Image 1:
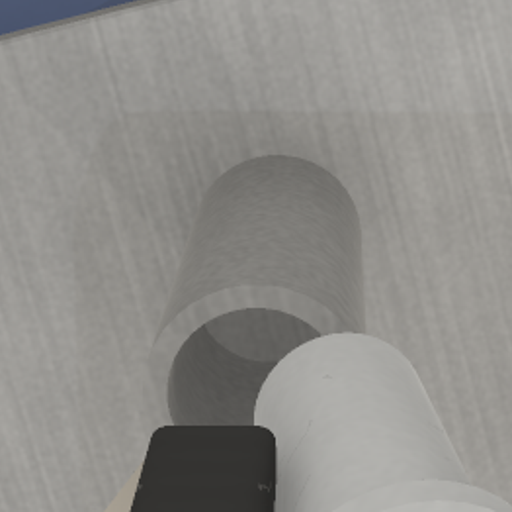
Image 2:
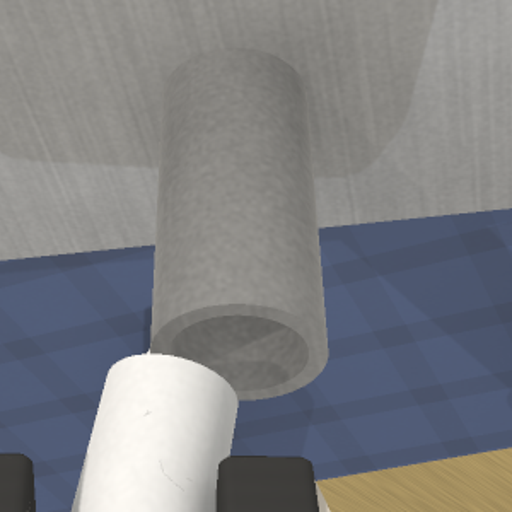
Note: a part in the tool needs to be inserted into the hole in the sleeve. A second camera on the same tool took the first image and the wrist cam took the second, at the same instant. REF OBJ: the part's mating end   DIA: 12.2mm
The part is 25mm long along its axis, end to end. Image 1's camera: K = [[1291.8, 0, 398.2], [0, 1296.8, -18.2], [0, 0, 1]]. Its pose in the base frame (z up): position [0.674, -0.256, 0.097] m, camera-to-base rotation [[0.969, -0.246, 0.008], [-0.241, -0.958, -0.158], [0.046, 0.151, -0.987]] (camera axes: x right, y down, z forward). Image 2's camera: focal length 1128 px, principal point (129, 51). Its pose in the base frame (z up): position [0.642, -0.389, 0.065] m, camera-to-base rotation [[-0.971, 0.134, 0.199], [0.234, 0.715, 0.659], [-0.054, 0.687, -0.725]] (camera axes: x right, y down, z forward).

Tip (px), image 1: (340, 414)
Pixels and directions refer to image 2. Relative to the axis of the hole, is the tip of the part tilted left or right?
Right
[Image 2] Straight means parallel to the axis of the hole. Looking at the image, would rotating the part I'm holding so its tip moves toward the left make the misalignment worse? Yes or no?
No
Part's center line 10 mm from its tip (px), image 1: (366, 491)
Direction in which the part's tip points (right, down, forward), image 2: [0.22, -0.66, 0.72]
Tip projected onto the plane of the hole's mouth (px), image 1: (339, 387)
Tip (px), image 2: (171, 392)
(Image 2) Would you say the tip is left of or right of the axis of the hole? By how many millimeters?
6.1 mm left
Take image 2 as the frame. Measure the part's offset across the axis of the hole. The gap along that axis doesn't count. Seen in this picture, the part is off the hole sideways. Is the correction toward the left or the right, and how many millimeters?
Toward the right, 6.1 mm
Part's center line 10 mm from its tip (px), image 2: (149, 496)
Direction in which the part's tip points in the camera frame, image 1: [-0.21, -0.16, 0.97]
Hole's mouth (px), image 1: (256, 392)
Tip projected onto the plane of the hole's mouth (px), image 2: (173, 352)
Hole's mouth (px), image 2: (238, 354)
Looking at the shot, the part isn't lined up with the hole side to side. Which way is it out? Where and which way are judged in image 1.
Right
